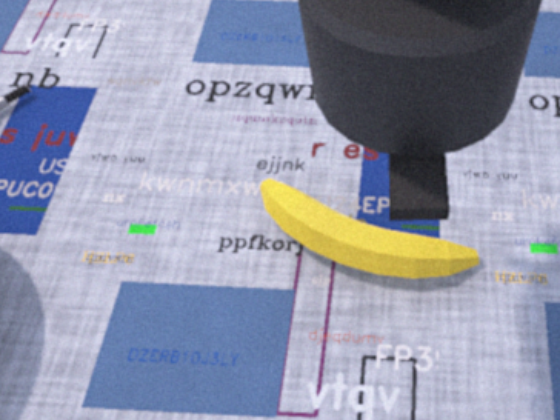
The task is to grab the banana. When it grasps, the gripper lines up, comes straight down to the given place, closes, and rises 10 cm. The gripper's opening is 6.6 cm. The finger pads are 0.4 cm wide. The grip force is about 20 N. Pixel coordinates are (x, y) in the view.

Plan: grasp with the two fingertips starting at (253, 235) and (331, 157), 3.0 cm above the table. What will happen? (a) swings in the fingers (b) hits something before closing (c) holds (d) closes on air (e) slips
d
